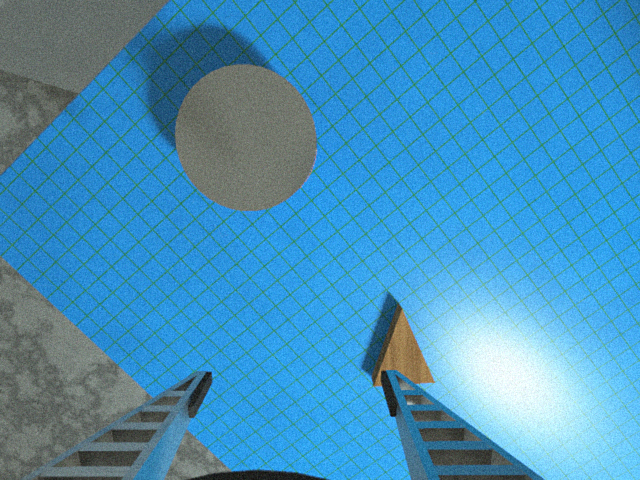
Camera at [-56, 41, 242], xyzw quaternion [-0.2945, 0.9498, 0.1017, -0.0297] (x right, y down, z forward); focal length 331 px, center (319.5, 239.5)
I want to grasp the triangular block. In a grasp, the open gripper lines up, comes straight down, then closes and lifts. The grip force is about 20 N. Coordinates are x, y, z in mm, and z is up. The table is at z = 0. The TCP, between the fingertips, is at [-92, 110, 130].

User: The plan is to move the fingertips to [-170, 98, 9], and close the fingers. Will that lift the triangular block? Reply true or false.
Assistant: true

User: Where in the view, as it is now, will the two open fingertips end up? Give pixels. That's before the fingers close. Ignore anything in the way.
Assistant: [361, 319] and [445, 318]

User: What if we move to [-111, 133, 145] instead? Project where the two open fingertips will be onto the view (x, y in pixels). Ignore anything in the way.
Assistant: [211, 475] and [391, 475]

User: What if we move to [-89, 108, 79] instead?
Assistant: [241, 311] and [362, 310]

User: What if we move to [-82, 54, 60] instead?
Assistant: [290, 215] and [405, 214]

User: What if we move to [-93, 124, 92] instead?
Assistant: [224, 350] and [352, 349]

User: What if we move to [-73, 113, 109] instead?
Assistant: [187, 329] and [333, 329]

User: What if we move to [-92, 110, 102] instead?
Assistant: [231, 339] and [370, 338]

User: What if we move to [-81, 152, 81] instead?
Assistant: [184, 366] and [302, 365]

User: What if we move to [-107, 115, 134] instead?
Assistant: [236, 413] and [407, 413]
